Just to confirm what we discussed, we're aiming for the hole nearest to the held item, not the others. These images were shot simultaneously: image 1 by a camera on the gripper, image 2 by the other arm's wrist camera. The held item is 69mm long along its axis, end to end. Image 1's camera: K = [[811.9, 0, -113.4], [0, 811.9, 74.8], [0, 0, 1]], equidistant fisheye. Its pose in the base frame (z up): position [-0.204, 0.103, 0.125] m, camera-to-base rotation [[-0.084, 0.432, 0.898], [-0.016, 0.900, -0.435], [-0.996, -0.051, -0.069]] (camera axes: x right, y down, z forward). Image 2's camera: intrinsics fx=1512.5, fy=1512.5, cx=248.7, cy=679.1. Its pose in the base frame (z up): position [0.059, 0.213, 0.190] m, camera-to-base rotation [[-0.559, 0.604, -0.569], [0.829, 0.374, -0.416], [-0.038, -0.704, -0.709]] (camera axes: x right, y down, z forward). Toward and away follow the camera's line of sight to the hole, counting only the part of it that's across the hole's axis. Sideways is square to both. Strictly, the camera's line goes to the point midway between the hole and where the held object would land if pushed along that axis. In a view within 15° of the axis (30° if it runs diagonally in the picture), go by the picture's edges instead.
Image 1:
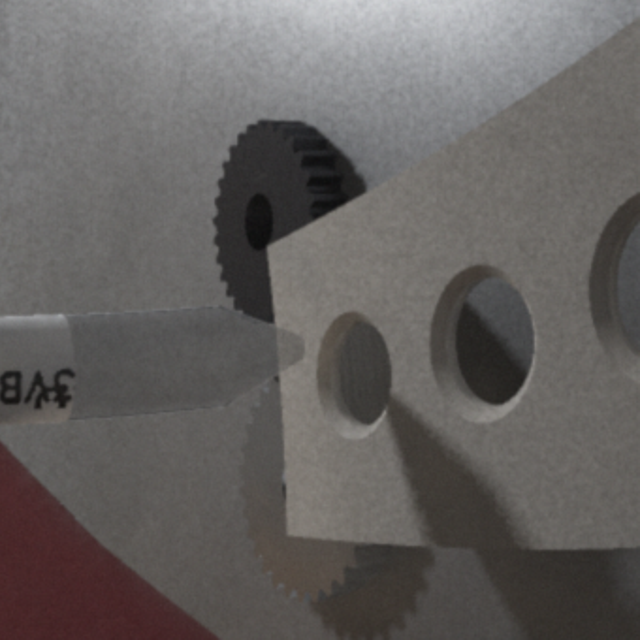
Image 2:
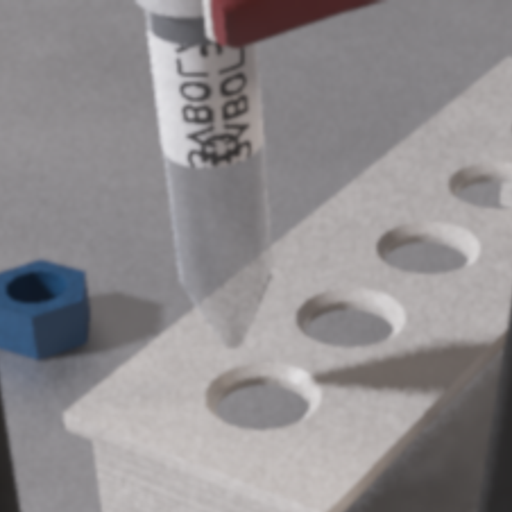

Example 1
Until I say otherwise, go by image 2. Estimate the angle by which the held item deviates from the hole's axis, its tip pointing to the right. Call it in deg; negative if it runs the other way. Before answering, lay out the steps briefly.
Tip at [233, 342]
50 mm back along its center line: [202, 28]
If it were straight, that would be at [215, 14]
The difference has a component of 13.9 px to the left
At about 7.64 px/mm, that's 13.9 / 7.64 = 1.8 mm
Its tail end leans asin(1.8 / 50) = 2° that way, so its tip points to the right
=> 2
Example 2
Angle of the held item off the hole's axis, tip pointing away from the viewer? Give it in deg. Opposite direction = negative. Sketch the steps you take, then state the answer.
If it were straight, the held item would be seen about 57° from end-on
It's seen about 53° from end-on
Its tail end leans 57 - 53 = 4° toward the viewer, so its tip points away from the viewer
=> 4
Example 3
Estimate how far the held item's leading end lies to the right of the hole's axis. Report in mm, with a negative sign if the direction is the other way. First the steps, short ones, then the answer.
Tip at [233, 342], hole at [262, 395]
Gap along the axis ≈ 8.5 mm
Pushed straight in, it lands at [235, 387]
Its miss has a component of 26.7 px to the left
Scale that way ≈ 6.31 px/mm
Offset = 26.7 / 6.31 = 4.2 mm
=> -4.2
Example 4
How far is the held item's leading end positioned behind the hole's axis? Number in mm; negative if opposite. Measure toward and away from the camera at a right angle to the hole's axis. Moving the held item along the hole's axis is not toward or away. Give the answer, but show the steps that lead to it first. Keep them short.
Image 2: tip at [233, 342], hole at [262, 395]
Image 1: tip at [299, 347], hole at [351, 375]
Let g be the gap along the axis, d the offset away from image 2's camera, and s the offset to the right in image 2
s ≈ -4.2 mm
In image 2 it looks 8.3 mm out along the axis: 0.82 g + 0.57 d + 0.01 s = 8.3
In image 1 it looks 7.2 mm out along the axis: 0.8 g - 0.47 d - 0.37 s = 7.2
Solving: g = 8.5 mm, d = 2.4 mm
=> 2.4
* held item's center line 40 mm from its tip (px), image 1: [17, 370]
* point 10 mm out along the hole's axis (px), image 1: [294, 382]
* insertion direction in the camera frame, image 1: [1.00, 0.05, 0.07]
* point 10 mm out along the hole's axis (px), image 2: [260, 340]
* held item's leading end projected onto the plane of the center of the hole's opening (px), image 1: [346, 342]
